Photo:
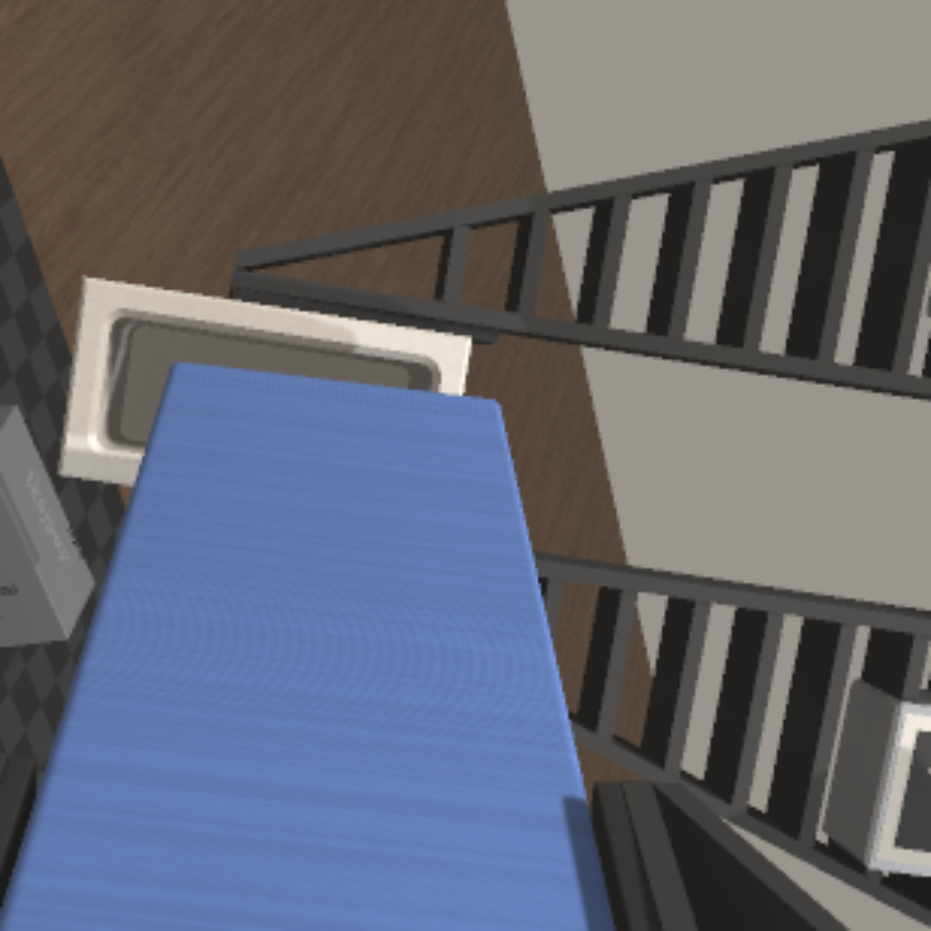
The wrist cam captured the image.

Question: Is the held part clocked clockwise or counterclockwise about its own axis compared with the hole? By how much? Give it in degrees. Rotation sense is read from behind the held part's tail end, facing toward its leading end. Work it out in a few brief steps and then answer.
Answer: Across its leading end, its midline runs from [172, 421] to [484, 458]
Matched to the hole, that would run from [173, 416] to [483, 464]
So it's rolled about 2° counterclockwise
Answer: counterclockwise, 2°

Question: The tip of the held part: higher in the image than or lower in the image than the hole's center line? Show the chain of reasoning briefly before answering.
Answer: Leading end at [328, 440], hole at [264, 406]
Gap along the axis ≈ 8.0 mm
Pushed straight in, it lands at [326, 438]
Its miss has a component of 31.7 px down in the image
Scale that way ≈ 10.79 px/mm
Offset = 31.7 / 10.79 = 2.9 mm
Answer: lower

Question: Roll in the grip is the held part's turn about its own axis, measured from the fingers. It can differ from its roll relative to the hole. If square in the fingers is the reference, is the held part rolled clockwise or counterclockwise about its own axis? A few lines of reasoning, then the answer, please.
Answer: Across its leading end, its midline runs from [172, 421] to [484, 458]
Square in the fingers, that would run from [172, 433] to [485, 447]
So it's rolled about 4° clockwise
Answer: clockwise

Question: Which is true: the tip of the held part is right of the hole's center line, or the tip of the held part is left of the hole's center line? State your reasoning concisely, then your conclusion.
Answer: Leading end at [328, 440], hole at [264, 406]
Gap along the axis ≈ 8.0 mm
Pushed straight in, it lands at [326, 438]
Its miss has a component of 62.3 px right
Scale that way ≈ 10.64 px/mm
Offset = 62.3 / 10.64 = 5.9 mm
Answer: right

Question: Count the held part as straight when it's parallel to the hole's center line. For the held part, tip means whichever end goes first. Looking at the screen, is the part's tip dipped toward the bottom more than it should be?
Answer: No

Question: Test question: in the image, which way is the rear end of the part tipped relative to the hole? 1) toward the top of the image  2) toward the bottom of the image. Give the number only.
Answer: 2

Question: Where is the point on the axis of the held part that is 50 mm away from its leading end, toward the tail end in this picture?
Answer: [319, 647]

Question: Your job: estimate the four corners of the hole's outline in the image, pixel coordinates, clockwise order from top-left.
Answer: [111, 314], [435, 365], [414, 496], [93, 447]

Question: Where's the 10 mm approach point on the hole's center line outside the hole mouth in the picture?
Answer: [263, 407]

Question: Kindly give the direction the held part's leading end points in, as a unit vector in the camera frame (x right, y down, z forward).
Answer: [0.02, -0.43, 0.90]

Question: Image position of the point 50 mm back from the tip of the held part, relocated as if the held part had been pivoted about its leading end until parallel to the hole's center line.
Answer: [349, 460]
